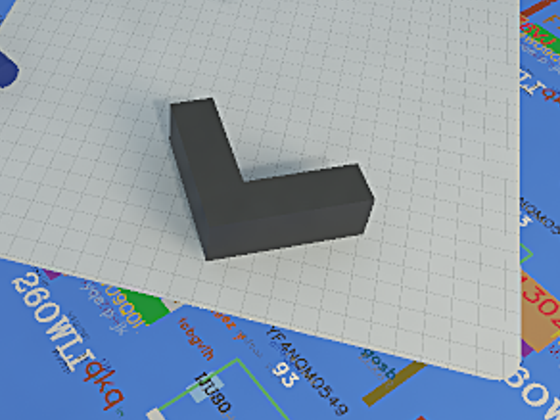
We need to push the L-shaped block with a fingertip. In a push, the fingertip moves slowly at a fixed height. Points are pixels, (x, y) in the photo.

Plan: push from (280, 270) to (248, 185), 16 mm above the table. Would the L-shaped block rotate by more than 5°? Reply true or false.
false
